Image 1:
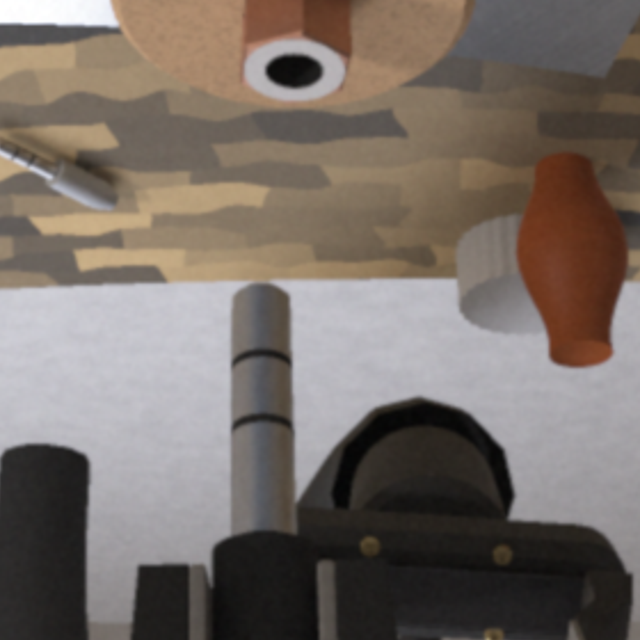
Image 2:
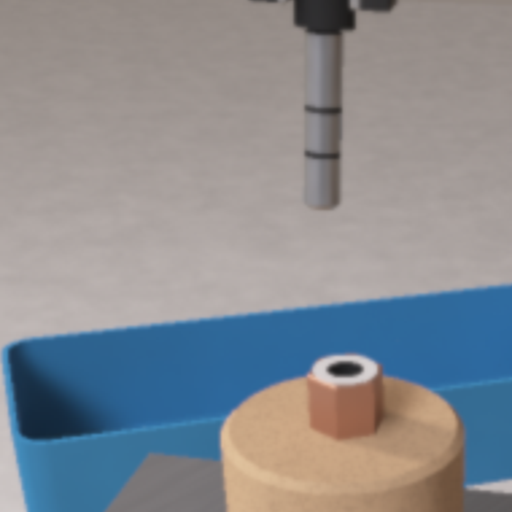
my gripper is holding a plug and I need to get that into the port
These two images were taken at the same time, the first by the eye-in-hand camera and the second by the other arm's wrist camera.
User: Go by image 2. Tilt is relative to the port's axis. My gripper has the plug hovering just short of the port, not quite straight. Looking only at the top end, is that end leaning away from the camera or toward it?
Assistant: Away from the camera.

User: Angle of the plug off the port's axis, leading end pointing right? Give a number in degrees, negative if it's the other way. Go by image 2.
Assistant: -3.3

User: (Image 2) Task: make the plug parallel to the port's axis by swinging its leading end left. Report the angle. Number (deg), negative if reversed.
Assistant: -3.3

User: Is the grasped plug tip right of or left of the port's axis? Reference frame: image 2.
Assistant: Left

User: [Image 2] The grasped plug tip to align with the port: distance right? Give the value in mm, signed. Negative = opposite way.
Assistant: 2.9
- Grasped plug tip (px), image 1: x=260, y=293
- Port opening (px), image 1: x=294, y=71
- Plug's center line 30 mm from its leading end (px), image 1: x=264, y=552
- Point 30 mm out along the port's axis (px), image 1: x=289, y=287
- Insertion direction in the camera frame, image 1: [0.01, -0.96, 0.28]
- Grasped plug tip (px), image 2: x=322, y=207
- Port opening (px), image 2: x=345, y=369
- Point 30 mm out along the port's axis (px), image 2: x=339, y=215
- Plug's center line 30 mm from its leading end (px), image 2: x=324, y=26
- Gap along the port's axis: 31.1 mm
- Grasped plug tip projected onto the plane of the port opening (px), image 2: x=329, y=367
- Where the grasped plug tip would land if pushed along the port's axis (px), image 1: x=268, y=67
